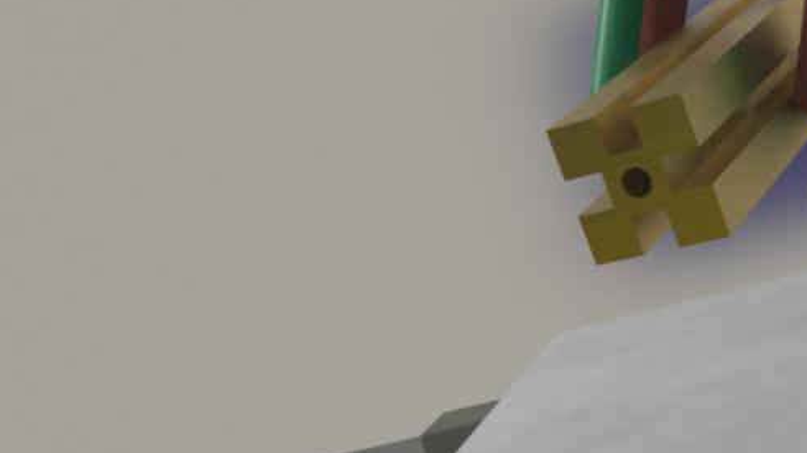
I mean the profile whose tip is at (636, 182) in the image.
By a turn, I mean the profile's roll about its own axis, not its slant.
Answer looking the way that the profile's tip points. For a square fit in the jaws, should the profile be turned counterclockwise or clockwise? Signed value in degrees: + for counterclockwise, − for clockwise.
16.2
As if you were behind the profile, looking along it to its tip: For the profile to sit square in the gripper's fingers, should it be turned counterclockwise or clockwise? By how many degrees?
16.2° counterclockwise
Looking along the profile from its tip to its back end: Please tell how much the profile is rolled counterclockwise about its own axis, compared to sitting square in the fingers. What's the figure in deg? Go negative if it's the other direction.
16.2
